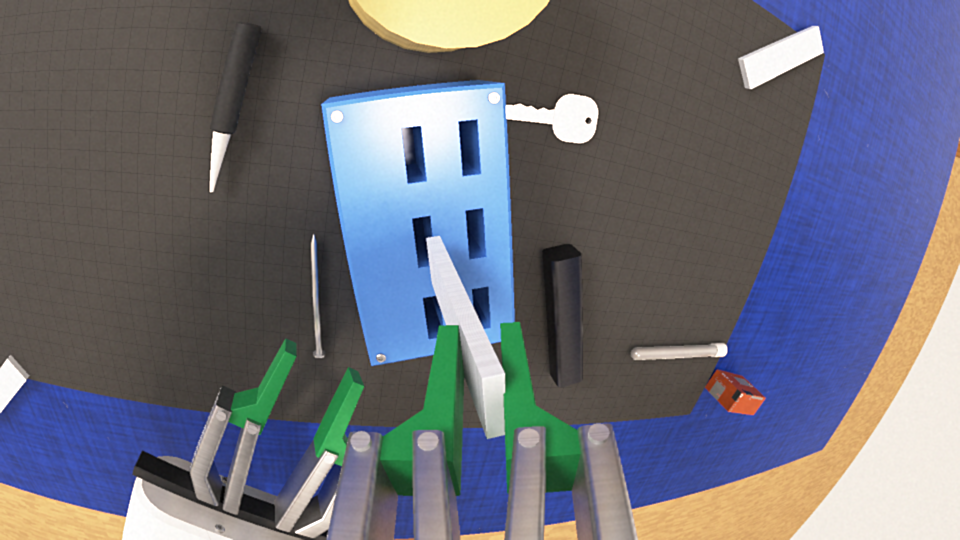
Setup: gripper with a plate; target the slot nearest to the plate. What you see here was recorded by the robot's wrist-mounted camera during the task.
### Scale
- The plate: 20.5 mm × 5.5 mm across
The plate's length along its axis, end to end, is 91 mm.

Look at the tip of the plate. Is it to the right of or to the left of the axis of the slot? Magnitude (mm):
1.8 mm right
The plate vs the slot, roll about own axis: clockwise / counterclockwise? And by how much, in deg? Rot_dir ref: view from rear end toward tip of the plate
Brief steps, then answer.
Across its tip, its midline runs from [429, 260] to [442, 258]
Matched to the slot, that would run from [429, 260] to [442, 258]
So it's rolled about 0°
So: 0 deg
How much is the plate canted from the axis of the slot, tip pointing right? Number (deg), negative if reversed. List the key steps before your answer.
Tip at [435, 259]
50 mm back along its center line: [460, 322]
If it were straight, that would be at [461, 323]
The difference has a component of 0.2 px left
At about 3.18 px/mm, that's 0.2 / 3.18 = 0.1 mm
Its rear end leans asin(0.1 / 50) = 0° that way
So: 0
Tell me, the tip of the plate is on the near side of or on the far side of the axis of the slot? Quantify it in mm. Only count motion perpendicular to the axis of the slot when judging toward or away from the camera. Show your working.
Tip at [435, 259], slot at [424, 242]
Gap along the axis ≈ 8.0 mm
Pushed straight in, it lands at [432, 252]
Its miss has a component of 12.1 px to the far side
Scale that way ≈ 2.16 px/mm
Offset = 12.1 / 2.16 = 5.6 mm
So: 5.6 mm to the far side
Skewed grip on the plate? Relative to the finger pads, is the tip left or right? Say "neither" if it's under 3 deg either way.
left
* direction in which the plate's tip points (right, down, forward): [-0.24, -0.41, 0.88]
